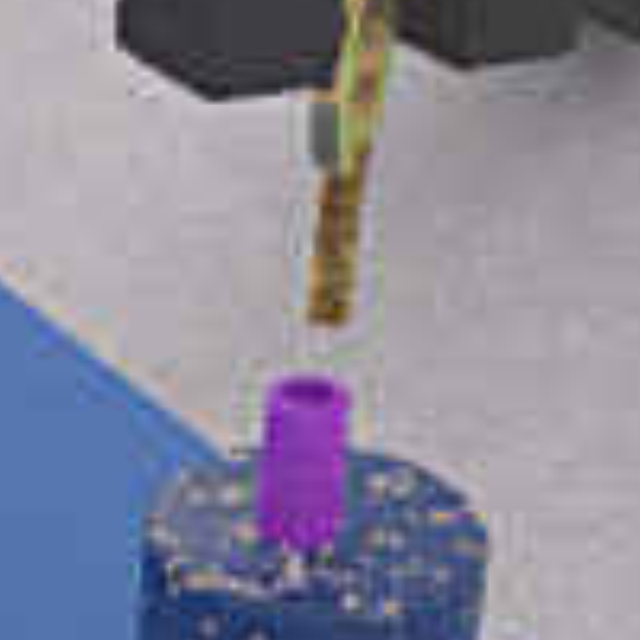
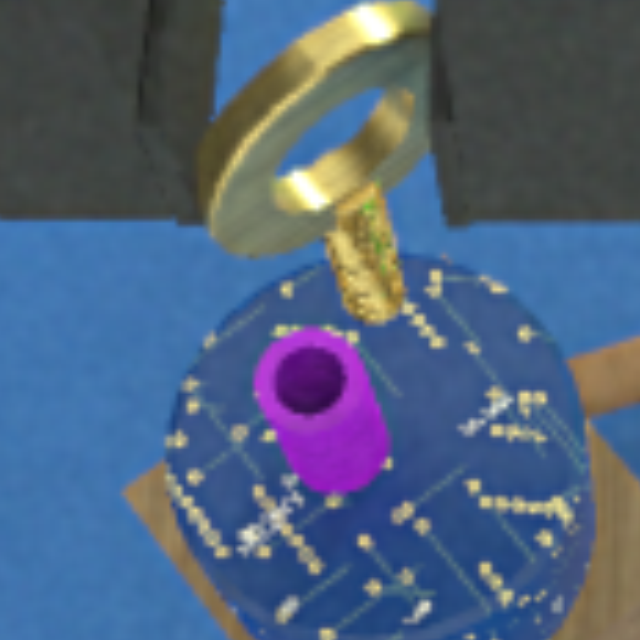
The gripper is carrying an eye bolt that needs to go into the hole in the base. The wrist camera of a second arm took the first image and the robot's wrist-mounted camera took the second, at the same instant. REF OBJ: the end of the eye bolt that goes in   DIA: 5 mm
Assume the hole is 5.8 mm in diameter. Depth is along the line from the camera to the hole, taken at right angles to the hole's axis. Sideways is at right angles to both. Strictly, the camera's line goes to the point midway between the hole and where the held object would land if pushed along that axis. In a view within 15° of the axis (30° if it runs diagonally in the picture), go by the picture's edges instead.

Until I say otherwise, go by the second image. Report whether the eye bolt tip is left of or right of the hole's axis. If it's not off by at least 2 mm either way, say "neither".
Right

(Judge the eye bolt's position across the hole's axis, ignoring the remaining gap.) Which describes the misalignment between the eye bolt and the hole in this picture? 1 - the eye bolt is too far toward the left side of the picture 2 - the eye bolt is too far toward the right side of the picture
2

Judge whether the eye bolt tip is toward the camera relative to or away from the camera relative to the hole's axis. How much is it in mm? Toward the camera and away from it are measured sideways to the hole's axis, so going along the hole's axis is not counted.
Away, 2.7 mm

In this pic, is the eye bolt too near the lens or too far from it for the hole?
Too far

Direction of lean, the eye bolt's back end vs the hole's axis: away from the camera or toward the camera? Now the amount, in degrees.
Toward, 1°

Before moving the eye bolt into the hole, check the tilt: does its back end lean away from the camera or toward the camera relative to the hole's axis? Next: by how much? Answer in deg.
Toward, 1°
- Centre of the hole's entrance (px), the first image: (308, 393)
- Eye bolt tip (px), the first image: (327, 320)
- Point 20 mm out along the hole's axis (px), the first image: (323, 209)
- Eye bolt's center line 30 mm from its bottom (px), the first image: (357, 44)
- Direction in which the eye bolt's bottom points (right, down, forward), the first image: [-0.11, 0.95, 0.30]
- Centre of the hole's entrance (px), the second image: (309, 380)
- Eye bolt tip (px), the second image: (374, 295)
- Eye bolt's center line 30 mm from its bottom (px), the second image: (325, 114)
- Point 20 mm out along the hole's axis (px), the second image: (265, 277)
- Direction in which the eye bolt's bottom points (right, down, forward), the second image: [0.01, 0.46, 0.89]
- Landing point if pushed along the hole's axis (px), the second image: (382, 319)
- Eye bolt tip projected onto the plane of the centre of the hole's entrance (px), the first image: (323, 362)

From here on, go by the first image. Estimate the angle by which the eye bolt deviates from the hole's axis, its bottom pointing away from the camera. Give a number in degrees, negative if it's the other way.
0
